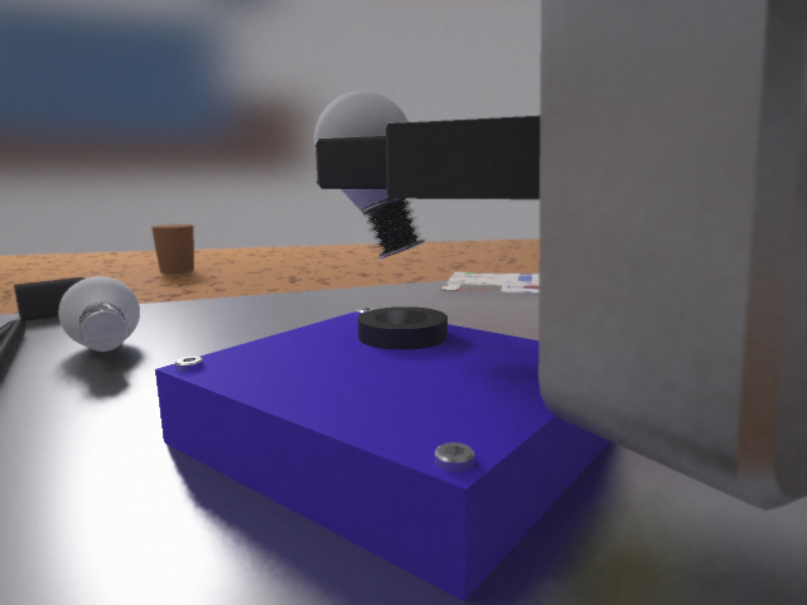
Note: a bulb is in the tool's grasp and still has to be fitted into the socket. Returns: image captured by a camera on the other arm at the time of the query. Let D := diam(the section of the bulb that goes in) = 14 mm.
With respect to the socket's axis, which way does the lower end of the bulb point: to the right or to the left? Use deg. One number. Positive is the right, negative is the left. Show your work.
Lower end at (402, 251)
30 mm back along its center line: (363, 144)
If it were straight, that would be at (401, 135)
The difference has a component of 37.7 px to the left
At about 3.82 px/mm, that's 37.7 / 3.82 = 9.9 mm
Its back end leans asin(9.9 / 30) = 19° that way, so its lower end points to the right
Answer: 19

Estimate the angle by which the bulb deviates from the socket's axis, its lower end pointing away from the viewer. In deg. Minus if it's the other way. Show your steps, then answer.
If it were straight, the bulb would be seen about 82° from end-on
It's seen about 89° from end-on
Its back end leans 89 - 82 = 7° away from the viewer, so its lower end points toward the viewer
Answer: -7

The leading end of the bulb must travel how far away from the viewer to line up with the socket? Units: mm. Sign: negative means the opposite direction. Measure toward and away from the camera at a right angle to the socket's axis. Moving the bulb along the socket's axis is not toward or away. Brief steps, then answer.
Lower end at (402, 251), socket at (402, 317)
Gap along the axis ≈ 17.1 mm
Pushed straight in, it lands at (403, 312)
Its miss has a component of 4.7 px away from the viewer
Scale that way ≈ 0.9 px/mm
Offset = 4.7 / 0.9 = 5.2 mm
Answer: -5.2

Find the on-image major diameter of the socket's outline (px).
56

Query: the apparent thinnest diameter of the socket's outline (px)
14

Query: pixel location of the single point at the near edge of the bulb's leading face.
(401, 251)

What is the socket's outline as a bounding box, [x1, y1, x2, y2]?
[374, 310, 430, 324]

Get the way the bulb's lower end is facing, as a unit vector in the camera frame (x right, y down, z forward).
[0.34, 0.94, 0.10]

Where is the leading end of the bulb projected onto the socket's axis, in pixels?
(401, 253)
